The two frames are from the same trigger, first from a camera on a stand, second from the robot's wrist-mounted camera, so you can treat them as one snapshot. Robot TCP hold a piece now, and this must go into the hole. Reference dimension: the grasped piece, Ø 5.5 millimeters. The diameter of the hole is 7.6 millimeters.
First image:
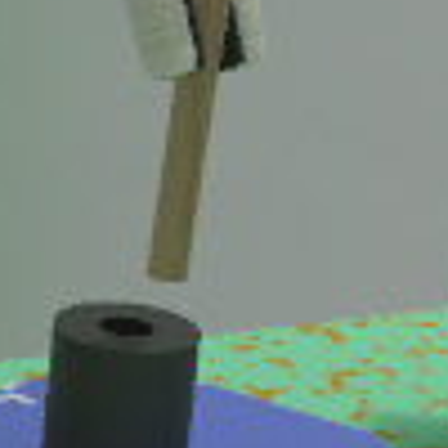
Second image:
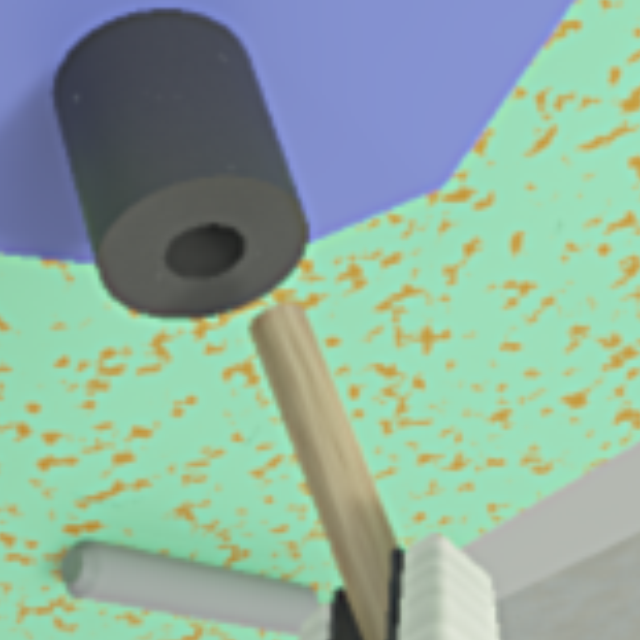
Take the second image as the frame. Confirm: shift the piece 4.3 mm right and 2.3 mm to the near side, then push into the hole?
Not yet. That move goes the wrong way. Tilt the piece's back end 2.5 degrees left, pivoting on its tip. Move the piece 4.3 mm left and 2.3 mm to the near side. Then push it straight in.
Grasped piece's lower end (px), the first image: [166, 275]
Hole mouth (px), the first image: [127, 326]
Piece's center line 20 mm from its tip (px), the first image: [188, 131]
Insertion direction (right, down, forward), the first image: [-0.09, 0.98, 0.20]
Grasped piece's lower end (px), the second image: [278, 323]
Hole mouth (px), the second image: [205, 252]
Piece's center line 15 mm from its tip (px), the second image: [329, 455]
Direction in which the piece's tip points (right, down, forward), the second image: [-0.37, -0.81, 0.46]
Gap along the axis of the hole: 8.3 mm
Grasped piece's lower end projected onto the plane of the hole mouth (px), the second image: [255, 254]
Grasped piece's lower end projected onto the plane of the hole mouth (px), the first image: [160, 335]
